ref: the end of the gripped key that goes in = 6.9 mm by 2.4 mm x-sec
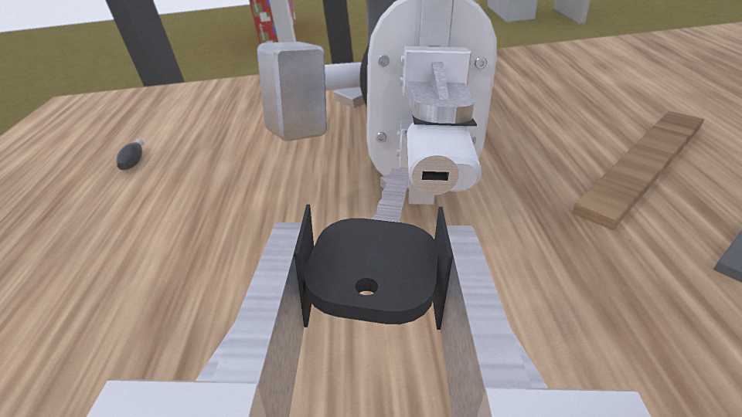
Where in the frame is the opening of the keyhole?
(435, 175)

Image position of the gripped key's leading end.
(395, 172)

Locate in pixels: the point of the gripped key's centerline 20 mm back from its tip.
(384, 218)

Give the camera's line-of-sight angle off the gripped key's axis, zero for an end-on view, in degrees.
31

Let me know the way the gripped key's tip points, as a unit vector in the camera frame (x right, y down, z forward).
[0.17, -0.58, 0.80]

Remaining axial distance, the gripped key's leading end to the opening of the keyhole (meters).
0.0070 m

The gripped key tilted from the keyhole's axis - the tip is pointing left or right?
right

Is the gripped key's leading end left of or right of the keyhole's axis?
left

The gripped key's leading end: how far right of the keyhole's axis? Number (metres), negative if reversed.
-0.0104

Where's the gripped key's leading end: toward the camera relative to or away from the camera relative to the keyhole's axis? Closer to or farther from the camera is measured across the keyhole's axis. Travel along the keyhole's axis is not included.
toward

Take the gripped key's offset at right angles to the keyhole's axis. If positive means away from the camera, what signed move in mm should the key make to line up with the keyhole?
+6.3 mm
